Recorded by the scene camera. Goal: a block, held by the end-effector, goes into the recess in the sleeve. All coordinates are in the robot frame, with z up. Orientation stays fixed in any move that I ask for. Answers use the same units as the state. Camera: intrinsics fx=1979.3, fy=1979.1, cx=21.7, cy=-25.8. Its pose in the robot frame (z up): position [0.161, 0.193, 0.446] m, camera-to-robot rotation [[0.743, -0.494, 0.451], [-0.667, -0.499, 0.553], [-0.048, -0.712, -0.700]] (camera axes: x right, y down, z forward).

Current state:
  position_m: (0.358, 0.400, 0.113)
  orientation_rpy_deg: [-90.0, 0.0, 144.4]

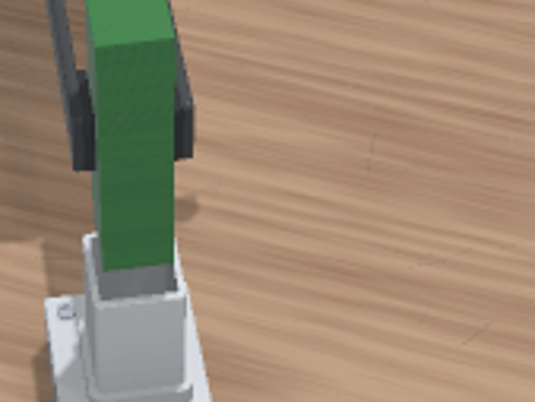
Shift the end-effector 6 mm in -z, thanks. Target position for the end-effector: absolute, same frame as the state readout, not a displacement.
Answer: (0.358, 0.400, 0.107)
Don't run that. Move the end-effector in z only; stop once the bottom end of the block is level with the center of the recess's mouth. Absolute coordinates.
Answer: (0.358, 0.400, 0.104)
